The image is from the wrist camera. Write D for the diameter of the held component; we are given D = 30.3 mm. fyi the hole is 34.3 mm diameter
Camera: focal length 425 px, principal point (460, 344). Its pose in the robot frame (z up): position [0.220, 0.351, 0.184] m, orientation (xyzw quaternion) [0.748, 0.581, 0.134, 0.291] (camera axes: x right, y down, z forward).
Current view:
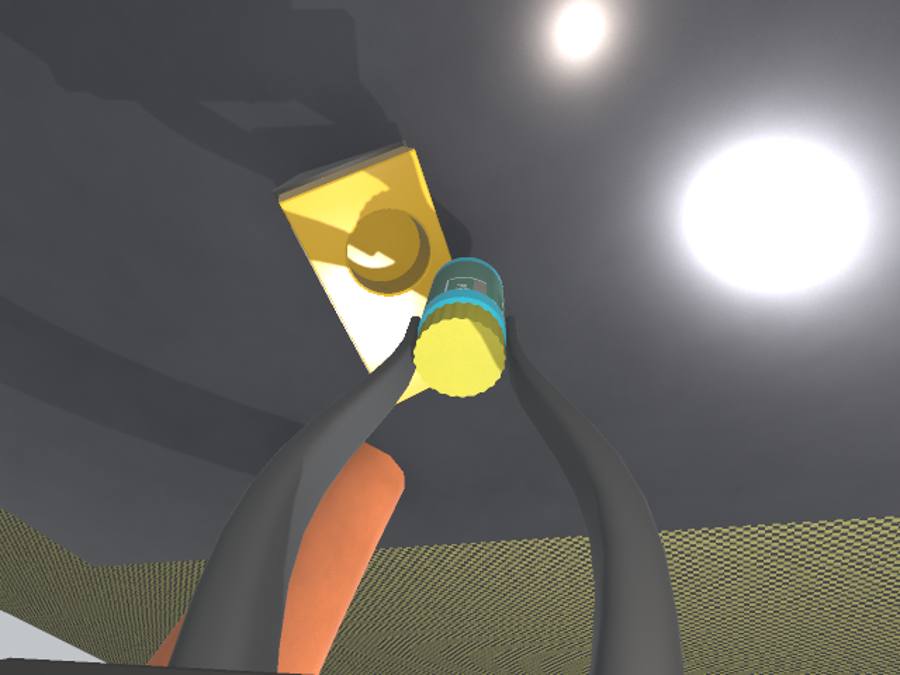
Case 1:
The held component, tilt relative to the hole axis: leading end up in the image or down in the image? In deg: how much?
up, 1°
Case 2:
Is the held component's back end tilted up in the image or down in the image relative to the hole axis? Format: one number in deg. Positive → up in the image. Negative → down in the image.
-1
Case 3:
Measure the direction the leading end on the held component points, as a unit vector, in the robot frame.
[0.10, -0.11, -0.99]
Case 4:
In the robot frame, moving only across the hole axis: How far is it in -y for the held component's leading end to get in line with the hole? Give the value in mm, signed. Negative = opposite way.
21
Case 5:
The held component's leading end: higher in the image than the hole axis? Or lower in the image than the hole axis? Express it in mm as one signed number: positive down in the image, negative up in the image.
16
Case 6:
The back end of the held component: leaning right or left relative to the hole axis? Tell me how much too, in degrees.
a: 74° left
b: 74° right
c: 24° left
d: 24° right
c
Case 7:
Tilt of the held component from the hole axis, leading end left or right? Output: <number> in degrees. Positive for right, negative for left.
24
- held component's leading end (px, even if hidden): (467, 289)
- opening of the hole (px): (390, 254)
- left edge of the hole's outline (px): (347, 258)
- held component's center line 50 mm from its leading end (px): (460, 347)
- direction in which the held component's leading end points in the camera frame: [0.06, -0.49, 0.87]
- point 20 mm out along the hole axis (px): (402, 268)
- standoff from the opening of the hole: 8 mm
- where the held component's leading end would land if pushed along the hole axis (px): (460, 283)
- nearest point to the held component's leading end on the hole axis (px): (395, 260)
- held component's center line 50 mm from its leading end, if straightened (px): (522, 339)
